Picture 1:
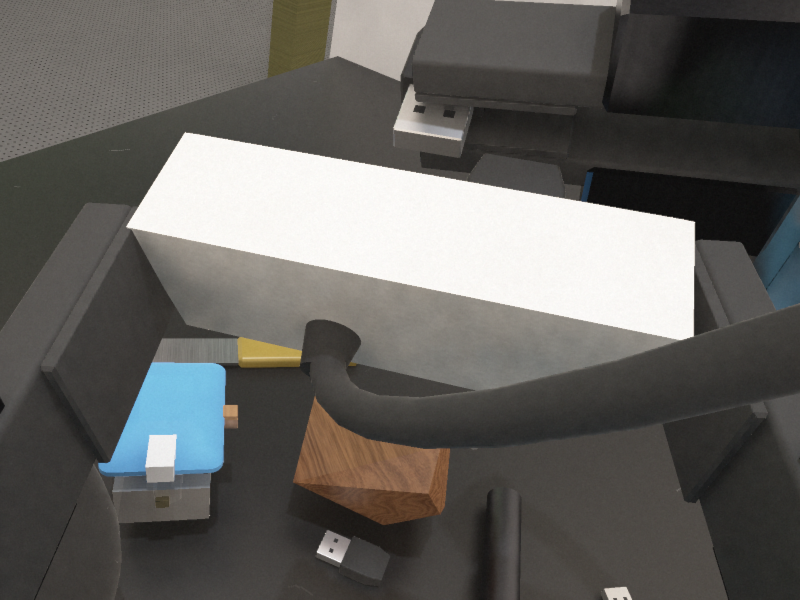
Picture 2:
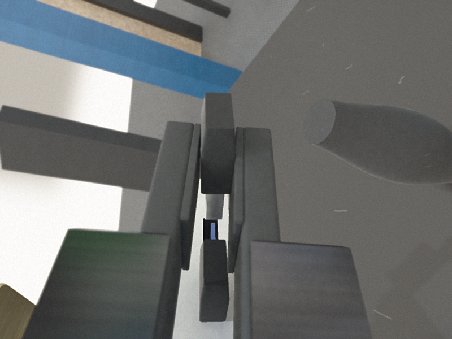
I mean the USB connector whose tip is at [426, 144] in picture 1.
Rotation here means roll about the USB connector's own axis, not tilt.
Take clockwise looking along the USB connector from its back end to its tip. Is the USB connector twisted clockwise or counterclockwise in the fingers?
counterclockwise
